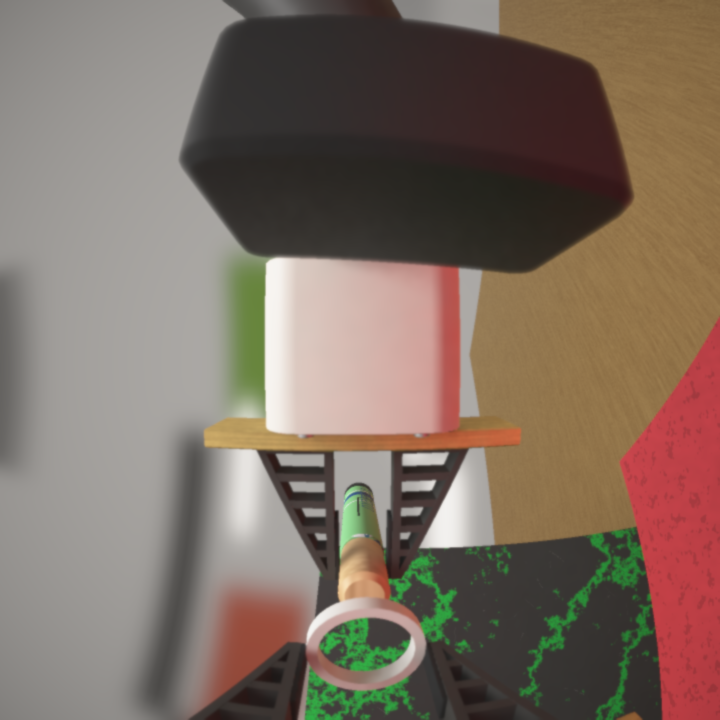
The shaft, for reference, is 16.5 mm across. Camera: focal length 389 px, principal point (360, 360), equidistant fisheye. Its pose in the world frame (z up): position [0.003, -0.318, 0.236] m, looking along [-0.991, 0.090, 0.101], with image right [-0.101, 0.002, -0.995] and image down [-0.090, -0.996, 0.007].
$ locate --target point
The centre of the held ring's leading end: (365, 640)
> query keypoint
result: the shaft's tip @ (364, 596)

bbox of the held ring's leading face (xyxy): [307, 596, 421, 677]
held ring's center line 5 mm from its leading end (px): (366, 651)
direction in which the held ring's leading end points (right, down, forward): [-0.06, 0.02, 1.00]

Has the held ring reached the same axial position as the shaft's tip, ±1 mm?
no
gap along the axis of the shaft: 15.5 mm
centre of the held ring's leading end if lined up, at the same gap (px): (366, 622)

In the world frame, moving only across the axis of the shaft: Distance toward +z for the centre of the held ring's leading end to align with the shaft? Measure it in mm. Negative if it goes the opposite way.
-0.3

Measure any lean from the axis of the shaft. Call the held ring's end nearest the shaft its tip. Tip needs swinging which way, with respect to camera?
Away from the camera.

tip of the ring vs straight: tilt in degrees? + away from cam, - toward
-4°

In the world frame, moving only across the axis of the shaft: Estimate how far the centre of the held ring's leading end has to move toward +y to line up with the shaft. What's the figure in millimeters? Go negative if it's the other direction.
6.7

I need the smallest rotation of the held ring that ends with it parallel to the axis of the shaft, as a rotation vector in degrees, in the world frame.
[0, -3, 4]

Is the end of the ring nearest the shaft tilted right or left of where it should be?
left

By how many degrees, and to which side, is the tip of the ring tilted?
2° to the left

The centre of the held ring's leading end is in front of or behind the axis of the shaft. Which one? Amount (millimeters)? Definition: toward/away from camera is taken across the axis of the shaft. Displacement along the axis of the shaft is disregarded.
6.7 mm behind

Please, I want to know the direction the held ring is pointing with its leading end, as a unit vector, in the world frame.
[-0.98, 0.07, 0.16]
